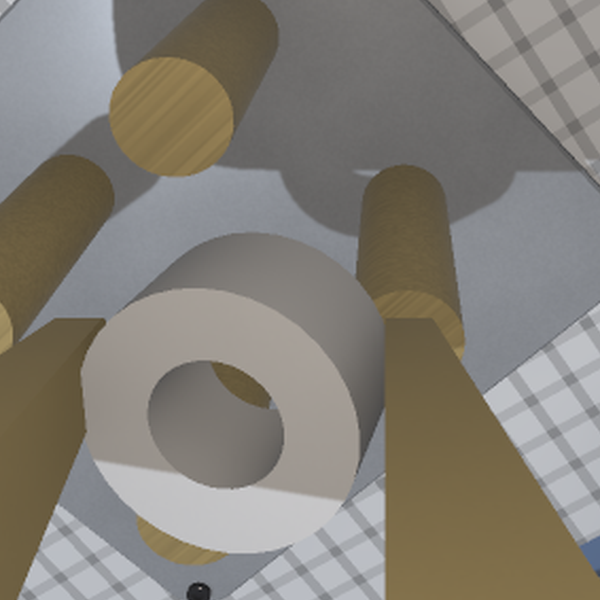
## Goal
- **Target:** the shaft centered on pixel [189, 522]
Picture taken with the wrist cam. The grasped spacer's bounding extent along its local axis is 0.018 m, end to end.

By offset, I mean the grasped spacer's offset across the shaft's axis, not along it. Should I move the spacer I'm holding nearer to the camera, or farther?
I should move it farther.
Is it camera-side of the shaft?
Yes.
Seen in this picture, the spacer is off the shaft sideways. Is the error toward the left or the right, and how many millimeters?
Toward the right, 4 mm
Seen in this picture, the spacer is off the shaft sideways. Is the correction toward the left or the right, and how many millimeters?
Toward the left, 4 mm
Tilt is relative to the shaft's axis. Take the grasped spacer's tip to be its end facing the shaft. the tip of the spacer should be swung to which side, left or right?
left
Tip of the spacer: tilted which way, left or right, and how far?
12° to the right
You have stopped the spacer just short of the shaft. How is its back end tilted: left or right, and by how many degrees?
Left, 12°
